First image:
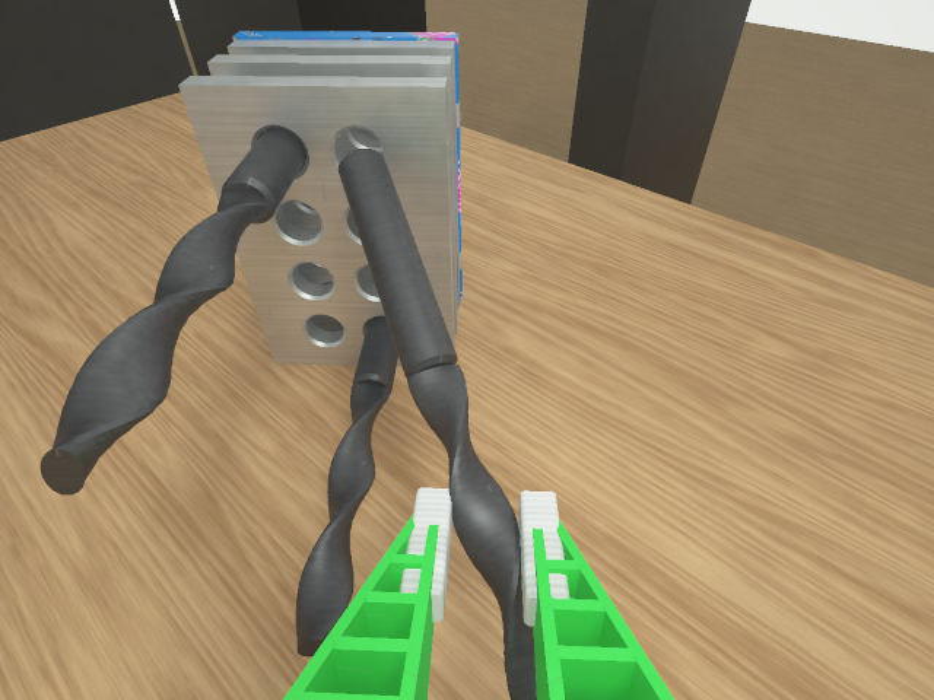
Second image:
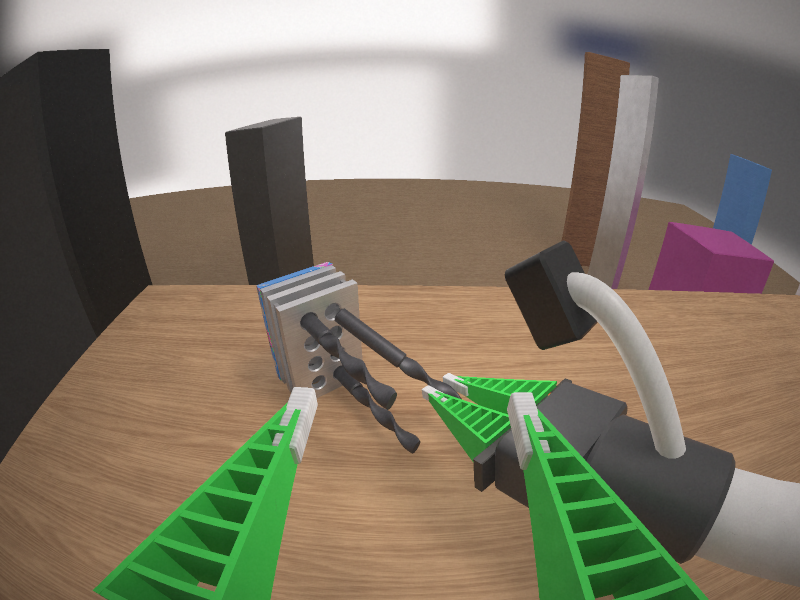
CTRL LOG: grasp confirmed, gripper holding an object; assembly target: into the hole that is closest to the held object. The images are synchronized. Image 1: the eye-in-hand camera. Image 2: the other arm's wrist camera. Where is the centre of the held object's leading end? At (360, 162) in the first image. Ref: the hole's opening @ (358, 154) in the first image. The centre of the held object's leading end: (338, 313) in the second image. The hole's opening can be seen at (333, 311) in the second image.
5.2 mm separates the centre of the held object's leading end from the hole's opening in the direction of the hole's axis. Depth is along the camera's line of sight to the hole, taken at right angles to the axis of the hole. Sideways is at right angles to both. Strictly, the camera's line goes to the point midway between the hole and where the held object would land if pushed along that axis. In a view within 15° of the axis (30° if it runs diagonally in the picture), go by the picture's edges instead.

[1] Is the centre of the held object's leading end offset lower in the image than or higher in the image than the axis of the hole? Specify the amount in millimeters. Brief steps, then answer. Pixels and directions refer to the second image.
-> Leading end at (338, 313), hole at (333, 311)
Gap along the axis ≈ 5.2 mm
Pushed straight in, it lands at (334, 310)
Its miss has a component of 1.9 px toward the top of the picture
Scale that way ≈ 1.39 px/mm
Offset = 1.9 / 1.39 = 1.4 mm
So: higher, 1.4 mm
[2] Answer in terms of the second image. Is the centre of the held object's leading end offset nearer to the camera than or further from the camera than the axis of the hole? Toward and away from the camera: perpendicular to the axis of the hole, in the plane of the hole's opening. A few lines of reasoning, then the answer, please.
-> The second image: leading end at (338, 313), hole at (333, 311)
The first image: leading end at (360, 162), hole at (358, 154)
Let g be the gap along the axis, d the offset away from the second image's camera, and s the offset downward in the second image
s ≈ -1.4 mm
In the second image it looks 3.9 mm out along the axis: 0.66 g + 0.75 d = 3.9
In the first image it looks 1.2 mm across the axis (right is positive): 0.9 d - 0.43 s = 1.2
Solving: g = 5.2 mm, d = 0.7 mm
So: further
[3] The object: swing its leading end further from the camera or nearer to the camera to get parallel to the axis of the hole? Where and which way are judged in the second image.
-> further
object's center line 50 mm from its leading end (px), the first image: (424, 345)
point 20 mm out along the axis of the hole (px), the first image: (341, 193)
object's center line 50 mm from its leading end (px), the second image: (395, 356)
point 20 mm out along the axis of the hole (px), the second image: (347, 324)
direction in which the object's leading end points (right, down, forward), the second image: [-0.80, -0.58, 0.14]
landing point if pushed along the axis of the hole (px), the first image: (364, 153)
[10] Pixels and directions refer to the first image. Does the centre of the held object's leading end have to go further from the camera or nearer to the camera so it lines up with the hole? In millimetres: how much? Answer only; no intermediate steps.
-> further, 1.0 mm
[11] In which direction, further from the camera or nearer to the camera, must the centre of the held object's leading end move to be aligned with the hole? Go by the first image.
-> further
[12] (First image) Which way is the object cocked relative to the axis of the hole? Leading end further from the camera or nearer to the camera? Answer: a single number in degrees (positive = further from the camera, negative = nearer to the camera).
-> -12
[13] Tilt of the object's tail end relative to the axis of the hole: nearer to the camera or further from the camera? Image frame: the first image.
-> further
